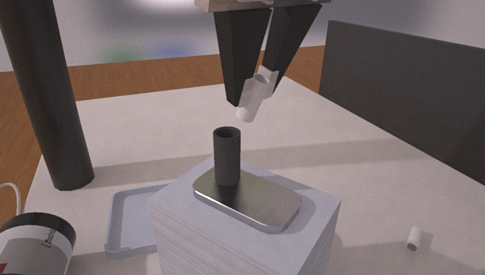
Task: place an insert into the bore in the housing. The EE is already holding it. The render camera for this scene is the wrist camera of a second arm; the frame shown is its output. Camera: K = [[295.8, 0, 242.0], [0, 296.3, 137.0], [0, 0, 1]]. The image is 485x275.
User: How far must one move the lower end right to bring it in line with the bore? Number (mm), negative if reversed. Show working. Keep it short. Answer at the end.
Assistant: Lower end at (244, 116), bore at (226, 132)
Gap along the axis ≈ 6.2 mm
Pushed straight in, it lands at (244, 125)
Its miss has a component of 17.8 px right
Scale that way ≈ 1.63 px/mm
Offset = 17.8 / 1.63 = 10.9 mm
So: -10.9
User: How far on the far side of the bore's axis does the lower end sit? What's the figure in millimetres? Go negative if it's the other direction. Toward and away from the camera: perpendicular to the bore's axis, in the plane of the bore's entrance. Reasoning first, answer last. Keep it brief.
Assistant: Lower end at (244, 116), bore at (226, 132)
Gap along the axis ≈ 6.2 mm
Pushed straight in, it lands at (244, 125)
Its miss has a component of 6.7 px farther from the camera
Scale that way ≈ 0.73 px/mm
Offset = 6.7 / 0.73 = 9.2 mm
So: +9.2
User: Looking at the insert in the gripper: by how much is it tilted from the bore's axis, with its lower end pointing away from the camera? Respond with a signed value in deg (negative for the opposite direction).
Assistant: +11
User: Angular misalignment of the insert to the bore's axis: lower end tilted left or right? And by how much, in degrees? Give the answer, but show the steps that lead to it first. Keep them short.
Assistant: Lower end at (244, 116)
20 mm back along its center line: (256, 89)
If it were straight, that would be at (245, 85)
The difference has a component of 11.1 px right
At about 1.71 px/mm, that's 11.1 / 1.71 = 6.5 mm
Its tail end leans asin(6.5 / 20) = 19° that way, so its lower end points left
So: Left, 19 deg
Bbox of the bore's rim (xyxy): [216, 127, 237, 137]
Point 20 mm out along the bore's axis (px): (226, 101)
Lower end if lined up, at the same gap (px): (226, 123)
